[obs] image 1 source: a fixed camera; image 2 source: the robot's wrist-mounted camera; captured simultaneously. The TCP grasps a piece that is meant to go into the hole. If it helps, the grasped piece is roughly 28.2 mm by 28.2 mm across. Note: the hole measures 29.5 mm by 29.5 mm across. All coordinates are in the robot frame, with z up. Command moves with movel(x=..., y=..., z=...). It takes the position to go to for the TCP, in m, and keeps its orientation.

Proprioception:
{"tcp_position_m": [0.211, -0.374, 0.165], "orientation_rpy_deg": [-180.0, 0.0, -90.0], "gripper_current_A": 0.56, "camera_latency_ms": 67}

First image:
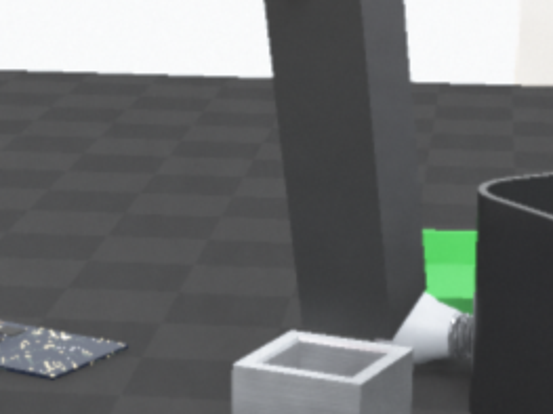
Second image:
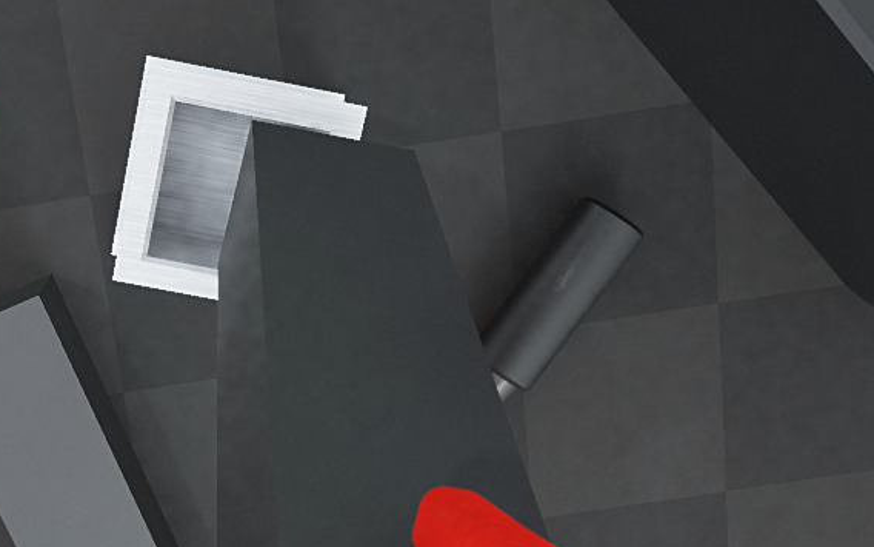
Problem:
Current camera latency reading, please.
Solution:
67 ms
